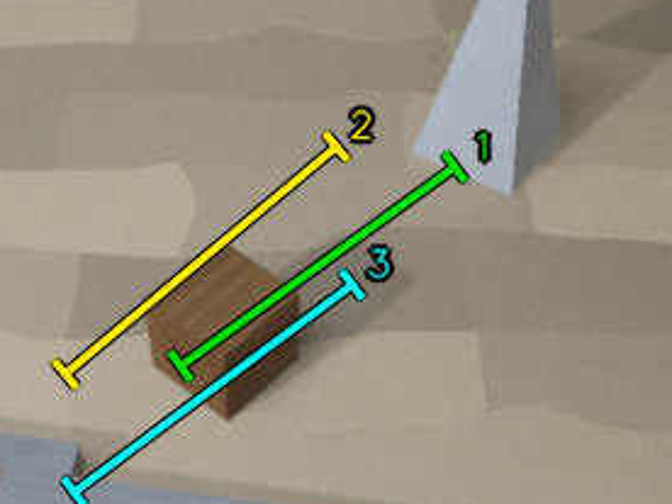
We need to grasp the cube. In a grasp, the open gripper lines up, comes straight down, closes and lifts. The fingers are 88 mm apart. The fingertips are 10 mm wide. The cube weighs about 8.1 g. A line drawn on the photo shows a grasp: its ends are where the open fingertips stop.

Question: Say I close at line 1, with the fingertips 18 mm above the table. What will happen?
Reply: It's held firmly, and lifts cleanly.
